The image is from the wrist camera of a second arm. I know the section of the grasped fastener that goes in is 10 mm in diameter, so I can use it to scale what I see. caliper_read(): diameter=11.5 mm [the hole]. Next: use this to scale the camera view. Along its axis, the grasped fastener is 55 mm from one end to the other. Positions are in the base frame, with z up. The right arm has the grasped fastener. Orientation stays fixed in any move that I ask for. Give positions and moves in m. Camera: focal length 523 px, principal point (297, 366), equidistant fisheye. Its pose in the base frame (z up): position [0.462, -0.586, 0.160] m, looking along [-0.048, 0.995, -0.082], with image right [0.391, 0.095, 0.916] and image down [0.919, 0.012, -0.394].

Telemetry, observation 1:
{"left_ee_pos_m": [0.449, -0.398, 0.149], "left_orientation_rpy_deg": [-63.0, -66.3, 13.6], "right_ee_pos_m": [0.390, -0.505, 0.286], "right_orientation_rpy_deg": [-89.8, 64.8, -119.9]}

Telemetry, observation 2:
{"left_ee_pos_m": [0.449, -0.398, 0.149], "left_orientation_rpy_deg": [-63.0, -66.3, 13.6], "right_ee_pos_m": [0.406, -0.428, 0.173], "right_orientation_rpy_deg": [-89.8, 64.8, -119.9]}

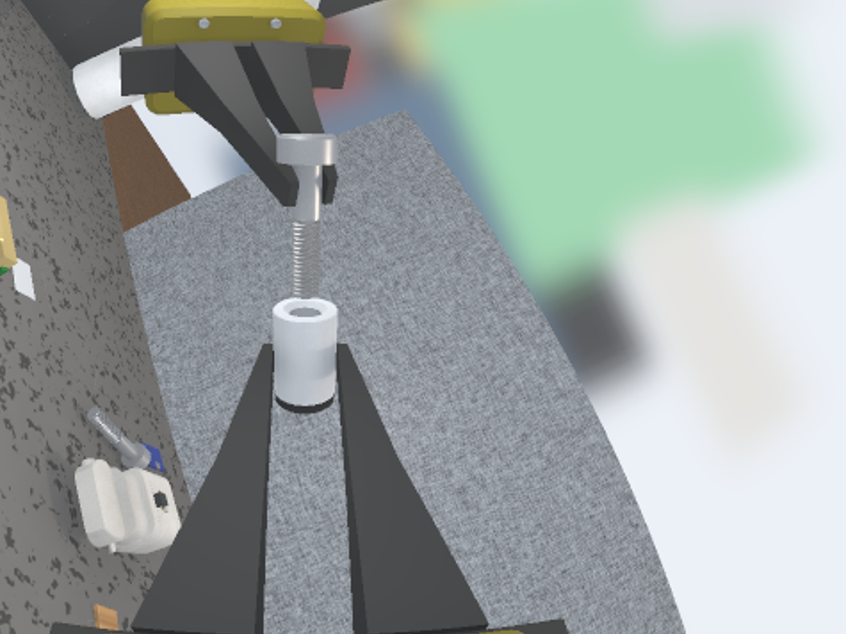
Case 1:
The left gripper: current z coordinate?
0.149 m
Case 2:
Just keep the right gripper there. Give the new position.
[0.406, -0.428, 0.173]
